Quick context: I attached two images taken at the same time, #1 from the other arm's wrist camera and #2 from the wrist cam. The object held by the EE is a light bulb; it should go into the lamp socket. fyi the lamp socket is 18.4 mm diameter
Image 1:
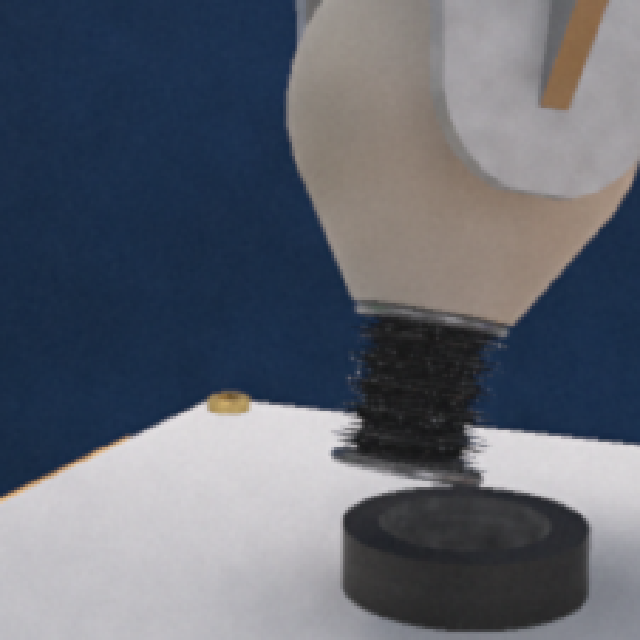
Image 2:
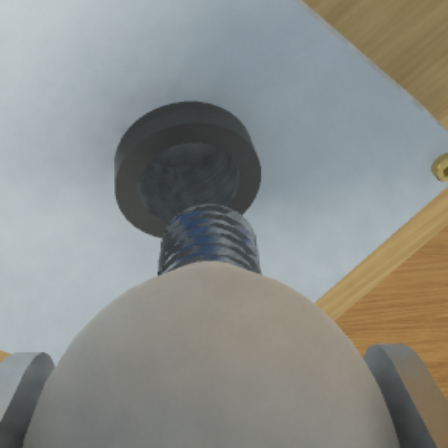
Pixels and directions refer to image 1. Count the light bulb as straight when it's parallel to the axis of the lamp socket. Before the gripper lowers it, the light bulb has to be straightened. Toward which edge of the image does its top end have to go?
Left
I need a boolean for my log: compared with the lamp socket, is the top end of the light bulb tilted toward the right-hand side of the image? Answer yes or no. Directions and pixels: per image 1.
yes
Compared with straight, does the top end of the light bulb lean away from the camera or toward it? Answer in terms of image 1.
away
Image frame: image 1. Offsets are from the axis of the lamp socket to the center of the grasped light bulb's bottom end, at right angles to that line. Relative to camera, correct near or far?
Far
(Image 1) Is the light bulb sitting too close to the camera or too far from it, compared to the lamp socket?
Too close
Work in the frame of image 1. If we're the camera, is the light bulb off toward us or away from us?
toward us
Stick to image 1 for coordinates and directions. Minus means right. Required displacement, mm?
-6 mm
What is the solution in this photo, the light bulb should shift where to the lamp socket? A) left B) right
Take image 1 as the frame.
B
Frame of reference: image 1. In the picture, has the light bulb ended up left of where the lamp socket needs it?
Yes
